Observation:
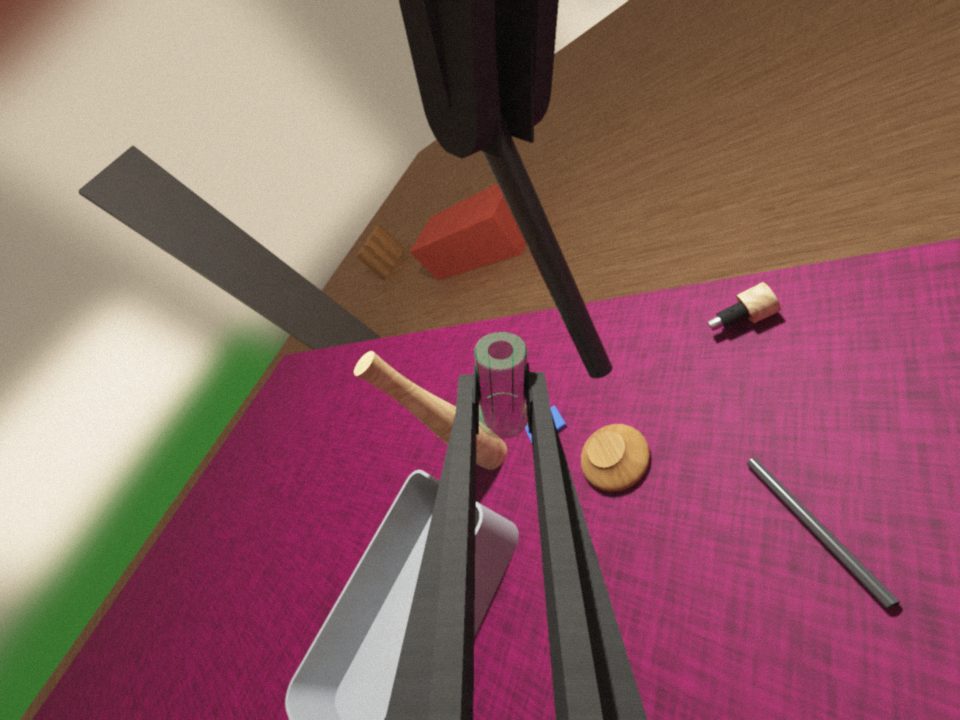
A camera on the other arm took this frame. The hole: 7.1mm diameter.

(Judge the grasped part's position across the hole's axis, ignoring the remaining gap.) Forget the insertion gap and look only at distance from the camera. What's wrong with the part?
Too close to the camera.
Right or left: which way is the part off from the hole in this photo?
It's off to the right.
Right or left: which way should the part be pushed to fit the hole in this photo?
It should be pushed to the left.
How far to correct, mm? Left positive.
26.0 mm
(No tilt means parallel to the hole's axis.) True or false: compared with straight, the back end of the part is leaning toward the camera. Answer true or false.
false
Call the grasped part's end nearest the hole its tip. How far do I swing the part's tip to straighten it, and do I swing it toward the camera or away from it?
15°, away from the camera
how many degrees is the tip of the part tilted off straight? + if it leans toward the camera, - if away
+15°
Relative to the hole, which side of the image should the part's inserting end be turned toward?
Left
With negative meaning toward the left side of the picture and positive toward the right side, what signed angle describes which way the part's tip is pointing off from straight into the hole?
+28°
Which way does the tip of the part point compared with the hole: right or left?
Right
